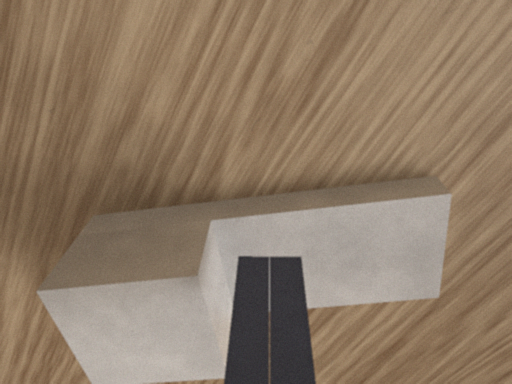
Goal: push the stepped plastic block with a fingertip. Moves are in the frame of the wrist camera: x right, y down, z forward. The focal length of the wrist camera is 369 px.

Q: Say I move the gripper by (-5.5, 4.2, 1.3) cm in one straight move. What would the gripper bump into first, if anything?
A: The stepped plastic block
